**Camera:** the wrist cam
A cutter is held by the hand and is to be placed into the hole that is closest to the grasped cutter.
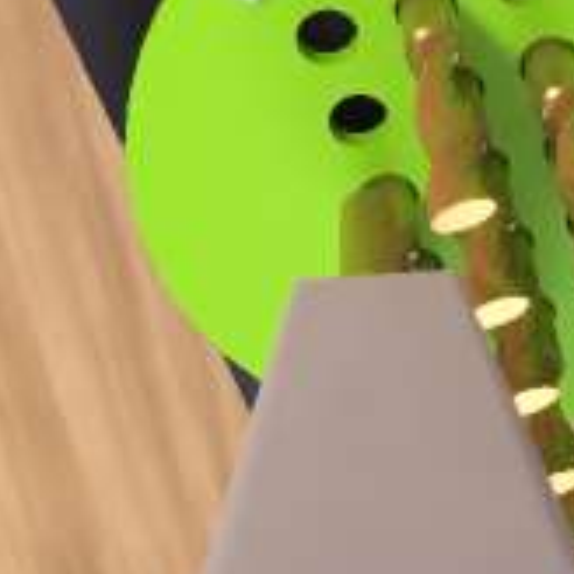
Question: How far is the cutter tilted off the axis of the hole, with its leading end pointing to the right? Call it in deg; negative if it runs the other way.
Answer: 1

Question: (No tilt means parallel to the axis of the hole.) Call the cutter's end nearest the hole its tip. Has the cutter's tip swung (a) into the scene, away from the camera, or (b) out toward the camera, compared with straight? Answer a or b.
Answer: a

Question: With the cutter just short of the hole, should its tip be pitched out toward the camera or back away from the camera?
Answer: Out toward the camera

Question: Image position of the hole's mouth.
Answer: (359, 120)

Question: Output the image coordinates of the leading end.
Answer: (367, 213)

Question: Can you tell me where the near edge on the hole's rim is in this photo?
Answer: (356, 94)

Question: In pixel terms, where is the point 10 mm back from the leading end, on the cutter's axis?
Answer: (369, 243)

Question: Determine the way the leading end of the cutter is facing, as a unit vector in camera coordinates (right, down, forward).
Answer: [-0.05, -0.31, 0.95]

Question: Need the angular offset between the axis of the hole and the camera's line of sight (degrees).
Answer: 31

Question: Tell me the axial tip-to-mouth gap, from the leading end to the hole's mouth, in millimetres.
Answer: 22.8

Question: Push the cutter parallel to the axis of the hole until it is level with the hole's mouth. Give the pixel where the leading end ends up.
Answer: (360, 120)
